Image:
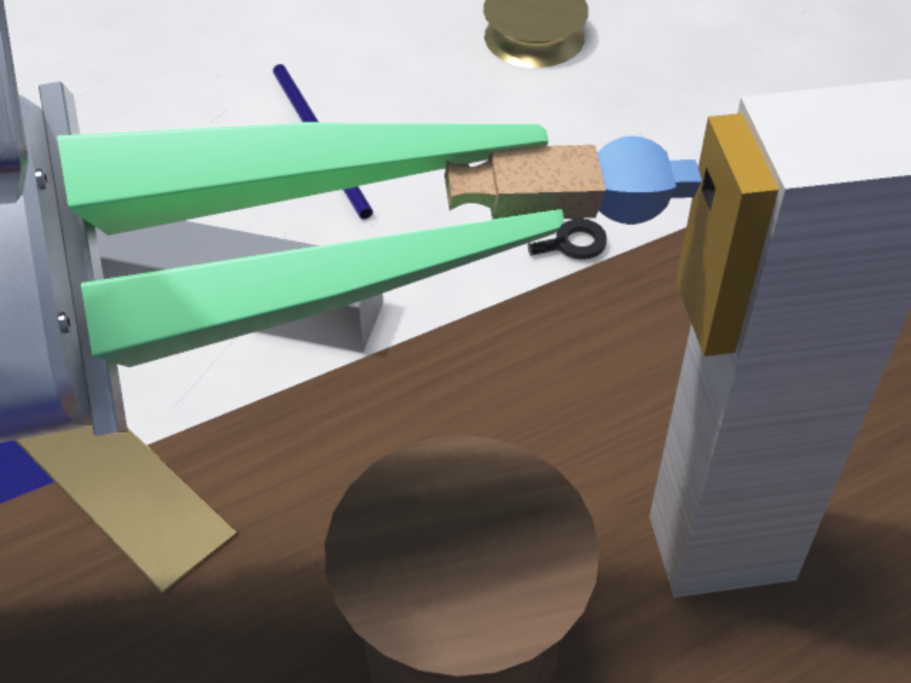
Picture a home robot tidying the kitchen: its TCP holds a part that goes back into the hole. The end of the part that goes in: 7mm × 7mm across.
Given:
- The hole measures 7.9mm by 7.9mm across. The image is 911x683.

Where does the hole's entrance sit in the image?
(708, 189)
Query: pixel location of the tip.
(695, 178)
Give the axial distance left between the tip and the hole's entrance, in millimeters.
2.9 mm
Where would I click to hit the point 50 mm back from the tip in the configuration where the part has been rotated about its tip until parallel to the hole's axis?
(502, 199)
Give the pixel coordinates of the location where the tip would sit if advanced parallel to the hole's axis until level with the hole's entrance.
(706, 177)
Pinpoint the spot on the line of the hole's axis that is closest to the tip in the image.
(697, 190)
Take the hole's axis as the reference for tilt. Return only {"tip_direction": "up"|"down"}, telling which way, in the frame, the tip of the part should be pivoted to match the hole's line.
{"tip_direction": "up"}
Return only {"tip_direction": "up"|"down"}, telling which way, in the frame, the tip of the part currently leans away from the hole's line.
{"tip_direction": "down"}
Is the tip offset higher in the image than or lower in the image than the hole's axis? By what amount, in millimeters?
Higher, 3.0 mm
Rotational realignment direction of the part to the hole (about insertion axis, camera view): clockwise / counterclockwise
counterclockwise
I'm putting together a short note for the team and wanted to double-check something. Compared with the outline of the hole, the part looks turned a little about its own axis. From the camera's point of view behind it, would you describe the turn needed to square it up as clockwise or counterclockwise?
Counterclockwise
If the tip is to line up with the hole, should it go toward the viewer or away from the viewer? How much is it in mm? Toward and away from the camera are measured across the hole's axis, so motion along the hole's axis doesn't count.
Toward, 1.0 mm
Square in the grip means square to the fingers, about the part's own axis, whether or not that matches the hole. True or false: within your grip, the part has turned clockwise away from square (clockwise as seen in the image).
False
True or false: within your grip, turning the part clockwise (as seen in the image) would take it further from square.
False
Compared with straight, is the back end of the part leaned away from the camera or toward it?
Toward the camera
